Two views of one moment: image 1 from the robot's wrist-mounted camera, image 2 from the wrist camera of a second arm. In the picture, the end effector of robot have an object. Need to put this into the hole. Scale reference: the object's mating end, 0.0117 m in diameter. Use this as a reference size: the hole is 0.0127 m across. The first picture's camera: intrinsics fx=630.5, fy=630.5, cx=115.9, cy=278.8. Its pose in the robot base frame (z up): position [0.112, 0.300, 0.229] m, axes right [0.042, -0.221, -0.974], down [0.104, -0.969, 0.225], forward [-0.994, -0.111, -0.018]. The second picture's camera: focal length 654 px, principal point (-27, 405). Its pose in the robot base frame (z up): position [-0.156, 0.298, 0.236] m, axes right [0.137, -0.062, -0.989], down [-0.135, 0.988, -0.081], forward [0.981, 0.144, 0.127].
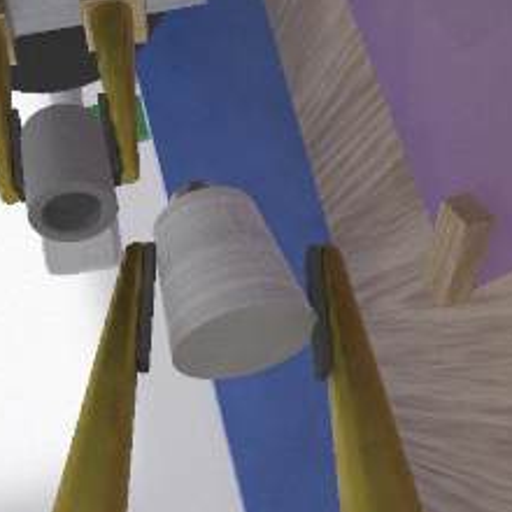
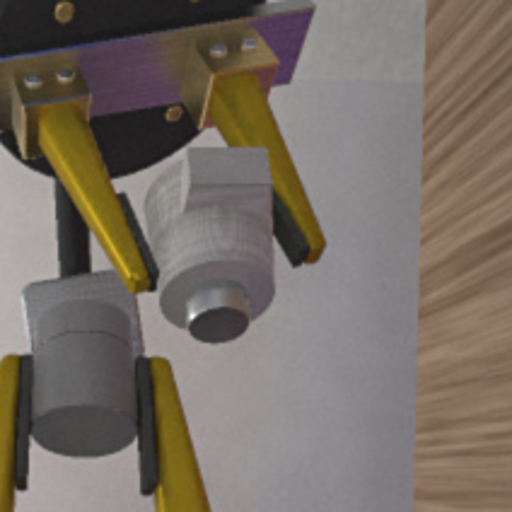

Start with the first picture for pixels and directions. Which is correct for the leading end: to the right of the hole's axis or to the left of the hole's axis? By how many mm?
Right, 25.9 mm

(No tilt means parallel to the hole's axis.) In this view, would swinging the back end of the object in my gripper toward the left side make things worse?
No

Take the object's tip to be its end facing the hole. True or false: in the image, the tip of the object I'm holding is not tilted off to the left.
False
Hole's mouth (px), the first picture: (73, 214)
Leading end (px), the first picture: (195, 198)
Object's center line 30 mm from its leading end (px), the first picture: (235, 318)
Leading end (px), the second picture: (218, 326)
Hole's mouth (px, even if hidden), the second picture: (82, 329)
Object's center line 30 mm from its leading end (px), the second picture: (207, 219)
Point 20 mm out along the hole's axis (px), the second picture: (82, 258)
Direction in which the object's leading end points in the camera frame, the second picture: [-0.12, 0.84, -0.53]
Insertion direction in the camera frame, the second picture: [-0.08, 0.84, -0.54]
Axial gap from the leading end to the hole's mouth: 0.3 mm
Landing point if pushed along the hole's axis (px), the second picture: (218, 327)
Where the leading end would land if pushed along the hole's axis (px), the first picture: (195, 197)
